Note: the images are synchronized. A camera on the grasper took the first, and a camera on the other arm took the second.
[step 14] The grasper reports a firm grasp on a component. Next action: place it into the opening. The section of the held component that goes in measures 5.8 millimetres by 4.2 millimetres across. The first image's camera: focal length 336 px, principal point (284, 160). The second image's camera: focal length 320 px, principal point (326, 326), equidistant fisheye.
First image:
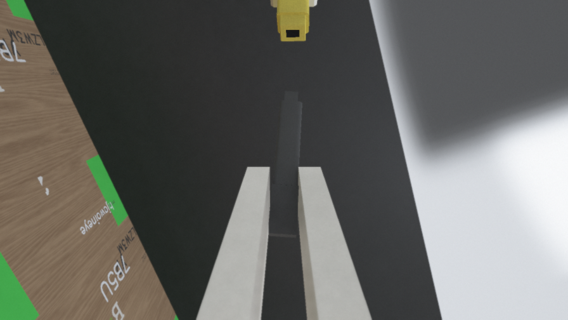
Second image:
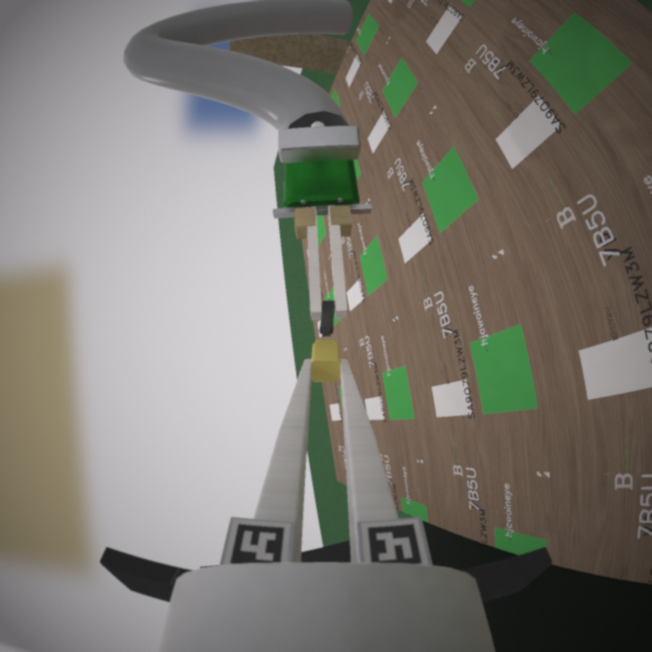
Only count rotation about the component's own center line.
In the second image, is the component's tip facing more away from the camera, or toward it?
toward
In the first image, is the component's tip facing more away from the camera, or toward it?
away
